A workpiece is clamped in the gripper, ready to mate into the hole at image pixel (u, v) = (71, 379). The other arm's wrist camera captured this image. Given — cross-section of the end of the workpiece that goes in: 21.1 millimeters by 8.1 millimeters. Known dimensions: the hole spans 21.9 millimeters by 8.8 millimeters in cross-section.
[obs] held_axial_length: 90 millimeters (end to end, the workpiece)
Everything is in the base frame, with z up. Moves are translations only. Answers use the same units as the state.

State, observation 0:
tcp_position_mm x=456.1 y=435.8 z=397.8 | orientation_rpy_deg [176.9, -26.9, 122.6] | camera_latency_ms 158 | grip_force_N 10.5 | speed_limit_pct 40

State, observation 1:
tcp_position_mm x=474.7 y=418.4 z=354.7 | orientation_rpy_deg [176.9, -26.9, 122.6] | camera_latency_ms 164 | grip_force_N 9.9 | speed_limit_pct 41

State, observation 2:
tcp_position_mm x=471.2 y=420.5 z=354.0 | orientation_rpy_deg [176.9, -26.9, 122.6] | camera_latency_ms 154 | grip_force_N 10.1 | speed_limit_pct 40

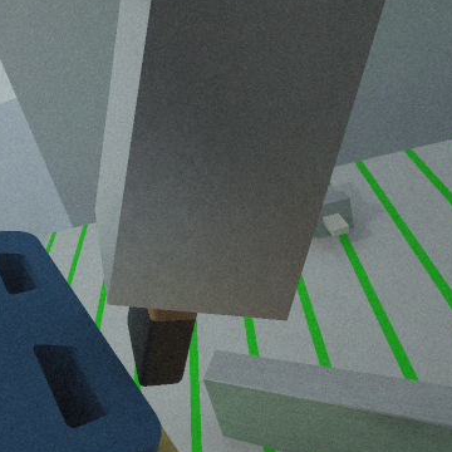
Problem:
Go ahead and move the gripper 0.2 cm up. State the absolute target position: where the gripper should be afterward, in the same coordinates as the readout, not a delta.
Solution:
x=471.2 y=420.5 z=356.0
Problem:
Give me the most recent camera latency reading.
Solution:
154 ms
